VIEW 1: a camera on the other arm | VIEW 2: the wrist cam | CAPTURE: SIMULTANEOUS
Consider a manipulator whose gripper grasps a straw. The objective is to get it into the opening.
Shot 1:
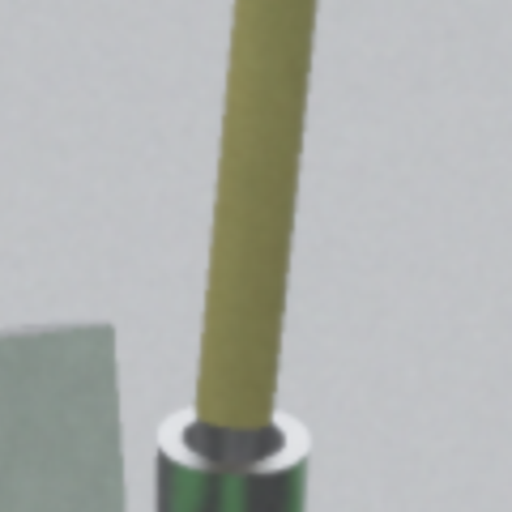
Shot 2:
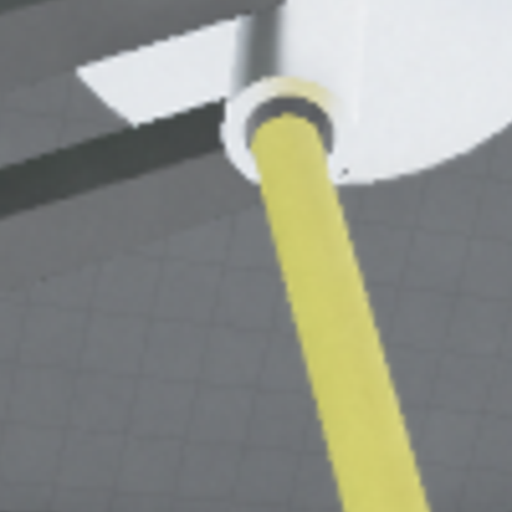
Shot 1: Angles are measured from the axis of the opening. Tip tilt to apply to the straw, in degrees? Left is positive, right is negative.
-3°

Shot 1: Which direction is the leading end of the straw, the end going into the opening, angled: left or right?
left
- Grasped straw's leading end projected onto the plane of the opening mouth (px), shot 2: [287, 134]
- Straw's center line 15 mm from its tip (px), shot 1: [254, 211]
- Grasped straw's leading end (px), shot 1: [233, 416]
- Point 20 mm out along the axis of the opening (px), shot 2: [274, 271]
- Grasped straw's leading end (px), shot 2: [285, 146]
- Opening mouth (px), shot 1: [233, 437]

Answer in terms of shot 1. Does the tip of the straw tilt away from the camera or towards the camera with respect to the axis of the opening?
Towards
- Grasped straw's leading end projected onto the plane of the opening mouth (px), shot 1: [232, 438]
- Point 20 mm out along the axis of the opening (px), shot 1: [244, 179]
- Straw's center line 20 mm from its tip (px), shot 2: [323, 282]
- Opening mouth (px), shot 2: [289, 134]
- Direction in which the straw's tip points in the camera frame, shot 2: [-0.19, -0.65, 0.73]

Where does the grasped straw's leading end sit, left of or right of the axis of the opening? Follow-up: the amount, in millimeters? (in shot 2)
0.2 mm left
